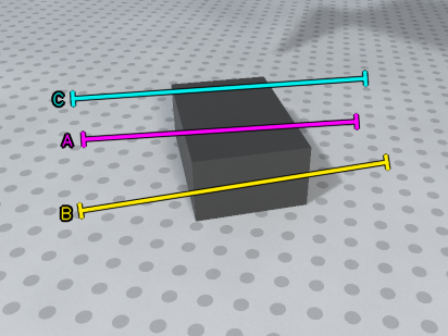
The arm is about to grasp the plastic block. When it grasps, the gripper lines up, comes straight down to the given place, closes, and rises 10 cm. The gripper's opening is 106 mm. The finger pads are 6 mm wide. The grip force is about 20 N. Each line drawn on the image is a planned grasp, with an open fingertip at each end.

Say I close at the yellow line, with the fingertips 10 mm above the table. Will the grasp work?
Yes.
